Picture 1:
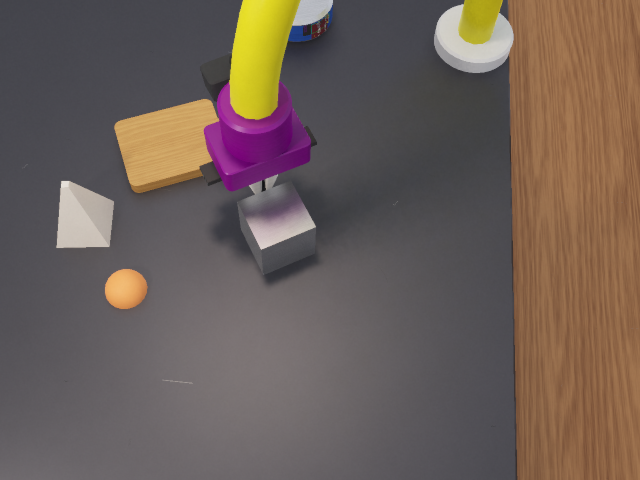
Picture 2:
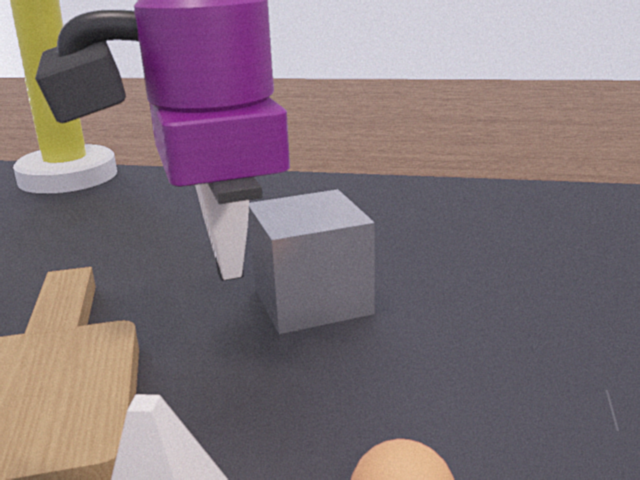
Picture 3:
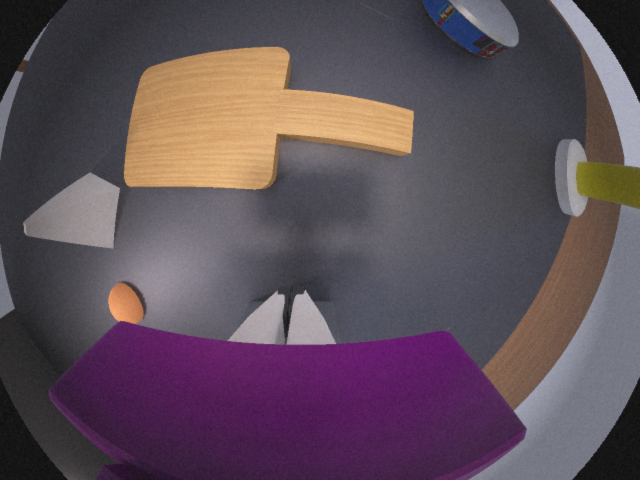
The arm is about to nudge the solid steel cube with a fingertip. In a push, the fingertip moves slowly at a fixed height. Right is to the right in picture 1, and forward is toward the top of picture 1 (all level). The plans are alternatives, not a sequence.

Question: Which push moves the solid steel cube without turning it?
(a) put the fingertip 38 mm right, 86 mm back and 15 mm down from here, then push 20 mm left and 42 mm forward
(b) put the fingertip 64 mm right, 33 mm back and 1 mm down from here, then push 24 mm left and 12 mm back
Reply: (a)
